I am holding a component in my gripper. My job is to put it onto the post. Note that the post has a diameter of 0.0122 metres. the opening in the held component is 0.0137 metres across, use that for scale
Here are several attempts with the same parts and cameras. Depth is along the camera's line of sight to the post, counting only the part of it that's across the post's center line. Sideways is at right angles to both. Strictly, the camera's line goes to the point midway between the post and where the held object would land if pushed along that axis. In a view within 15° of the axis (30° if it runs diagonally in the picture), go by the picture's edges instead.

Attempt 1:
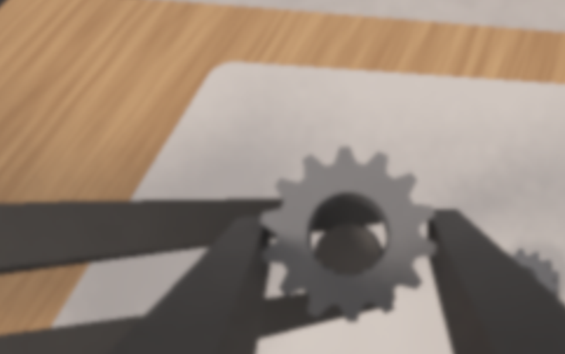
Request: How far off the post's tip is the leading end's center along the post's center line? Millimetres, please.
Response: Can't tell exactly when looking along the axis: roughly 0 to 14 mm. A side view would settle it.

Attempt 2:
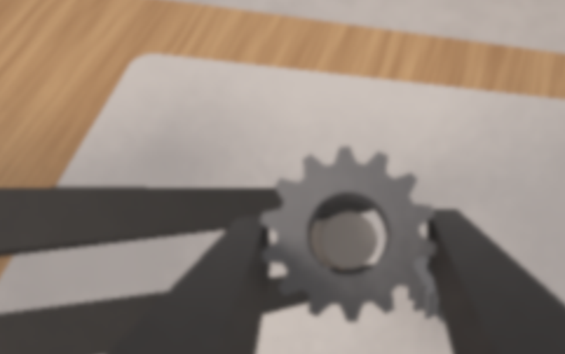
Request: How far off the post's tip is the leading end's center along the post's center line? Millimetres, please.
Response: Can't tell exactly when looking along the axis: roughly 18 to 38 mm. A side view would settle it.

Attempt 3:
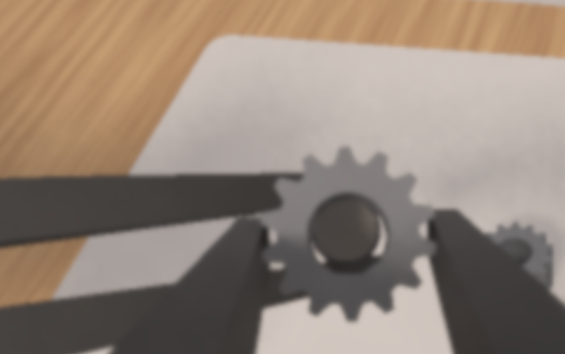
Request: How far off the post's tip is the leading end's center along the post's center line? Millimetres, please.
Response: Can't tell exactly when looking along the axis: roughly 1 to 18 mm. A side view would settle it.

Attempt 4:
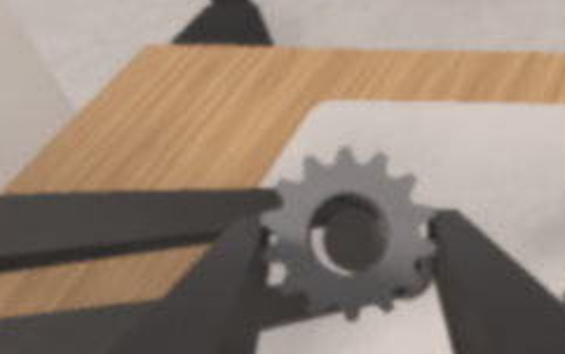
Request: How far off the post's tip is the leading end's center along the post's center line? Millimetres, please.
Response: Can't tell exactly when looking along the axis: roughly 0 to 15 mm. A side view would settle it.

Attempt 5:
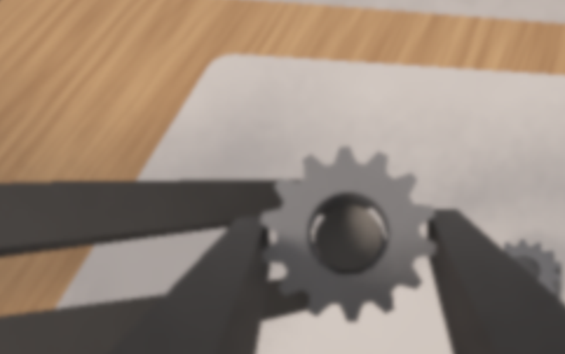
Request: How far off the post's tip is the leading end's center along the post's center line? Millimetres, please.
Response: Can't tell exactly when looking along the axis: roughly 0 to 11 mm. A side view would settle it.

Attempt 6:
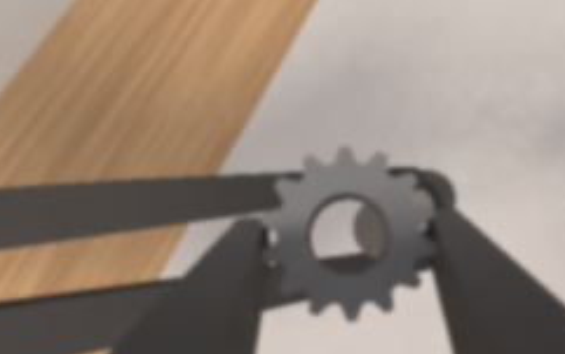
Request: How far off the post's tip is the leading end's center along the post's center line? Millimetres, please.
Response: Can't tell exactly when looking along the axis: roughly 7 to 25 mm. A side view would settle it.

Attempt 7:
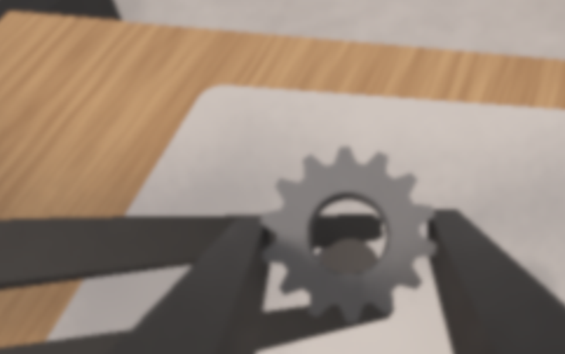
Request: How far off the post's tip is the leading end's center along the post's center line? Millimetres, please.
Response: Can't tell exactly when looking along the axis: roughly 5 to 23 mm. A side view would settle it.

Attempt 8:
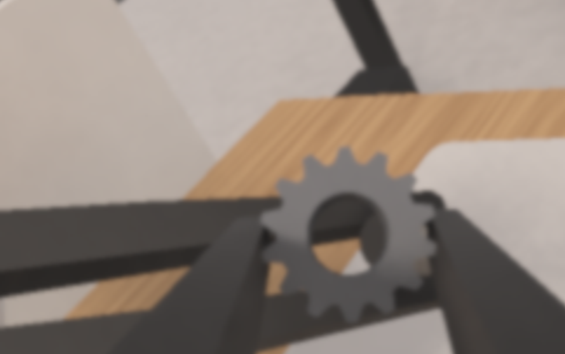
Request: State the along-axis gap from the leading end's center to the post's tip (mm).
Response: 6.6 mm
